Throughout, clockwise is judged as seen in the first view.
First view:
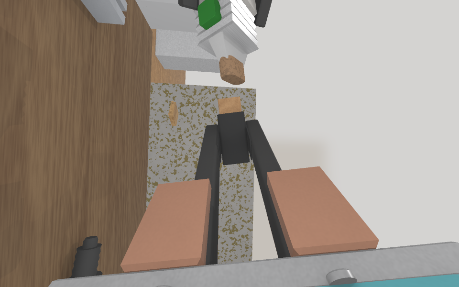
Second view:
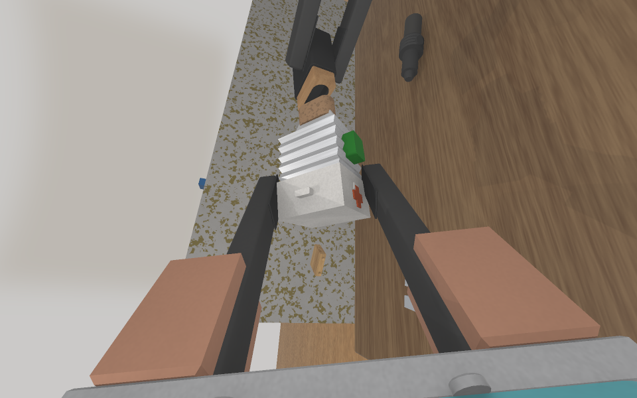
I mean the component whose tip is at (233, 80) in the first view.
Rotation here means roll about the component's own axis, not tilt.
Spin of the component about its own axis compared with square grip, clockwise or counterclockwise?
clockwise
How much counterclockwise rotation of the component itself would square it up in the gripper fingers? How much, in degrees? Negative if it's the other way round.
28
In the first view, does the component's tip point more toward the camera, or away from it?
toward
